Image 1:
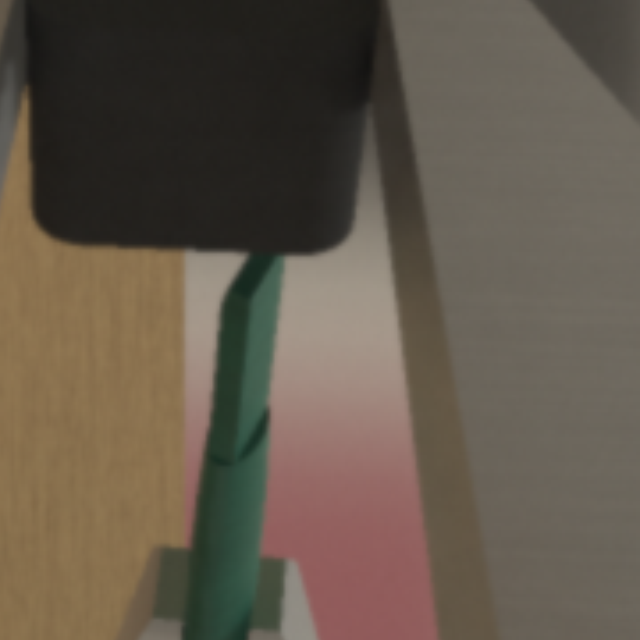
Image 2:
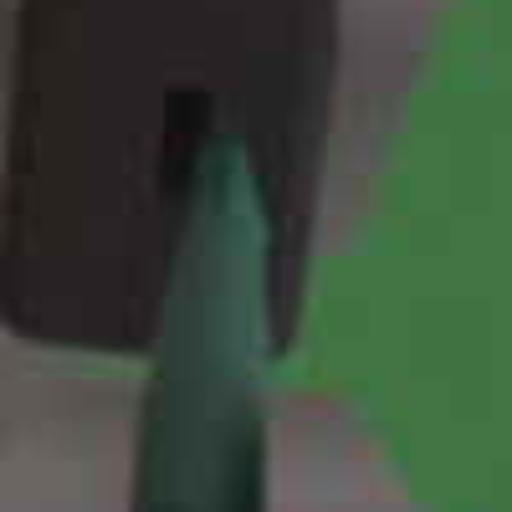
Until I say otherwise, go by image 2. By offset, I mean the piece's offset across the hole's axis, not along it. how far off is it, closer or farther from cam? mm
closer, 1 mm
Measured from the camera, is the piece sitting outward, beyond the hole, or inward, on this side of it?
Inward
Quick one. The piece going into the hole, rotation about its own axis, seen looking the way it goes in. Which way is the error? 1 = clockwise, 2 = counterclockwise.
2
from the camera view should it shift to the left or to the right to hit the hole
to the left
